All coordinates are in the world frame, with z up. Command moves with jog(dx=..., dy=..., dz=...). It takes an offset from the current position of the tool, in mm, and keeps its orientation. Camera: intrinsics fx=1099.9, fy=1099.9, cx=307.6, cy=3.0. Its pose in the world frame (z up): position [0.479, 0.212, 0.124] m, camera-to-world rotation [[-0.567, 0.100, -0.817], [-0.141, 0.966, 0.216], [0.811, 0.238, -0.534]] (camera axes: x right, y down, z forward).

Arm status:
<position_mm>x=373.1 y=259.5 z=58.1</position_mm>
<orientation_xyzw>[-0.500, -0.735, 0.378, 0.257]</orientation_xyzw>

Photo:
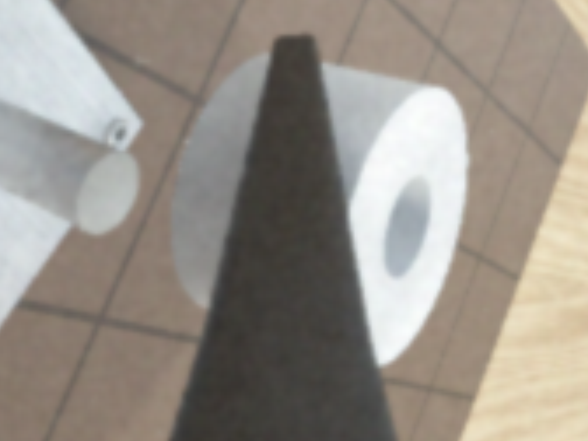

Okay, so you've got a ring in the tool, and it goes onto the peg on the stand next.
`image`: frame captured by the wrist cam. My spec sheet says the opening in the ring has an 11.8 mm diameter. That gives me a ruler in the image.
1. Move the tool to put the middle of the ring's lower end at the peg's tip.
jog(dx=9.5, dy=4.0, dz=-13.6)
